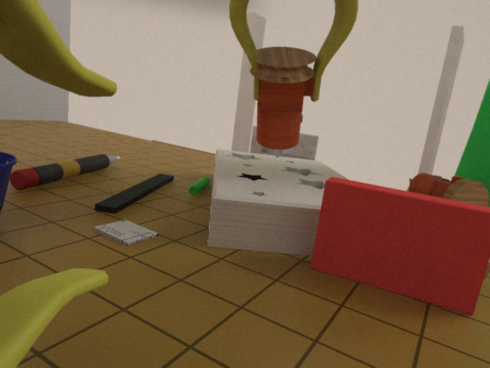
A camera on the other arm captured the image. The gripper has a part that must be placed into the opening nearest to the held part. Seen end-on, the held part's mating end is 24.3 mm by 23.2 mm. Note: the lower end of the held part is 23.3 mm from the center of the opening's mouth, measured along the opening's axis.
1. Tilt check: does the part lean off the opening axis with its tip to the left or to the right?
Right
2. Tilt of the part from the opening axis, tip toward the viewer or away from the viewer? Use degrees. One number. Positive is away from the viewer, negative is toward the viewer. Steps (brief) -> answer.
If it were straight, the part would be seen about 83° from end-on
It's seen about 61° from end-on
Its rear end leans 83 - 61 = 22° toward the viewer, so its tip points away from the viewer
Answer: 22
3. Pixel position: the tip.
(276, 150)
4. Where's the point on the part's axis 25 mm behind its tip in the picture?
(278, 120)
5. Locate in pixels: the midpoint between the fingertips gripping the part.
(285, 98)
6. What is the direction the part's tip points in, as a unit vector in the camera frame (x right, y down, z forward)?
[-0.01, 0.82, 0.57]
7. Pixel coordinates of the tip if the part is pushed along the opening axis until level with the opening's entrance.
(272, 179)
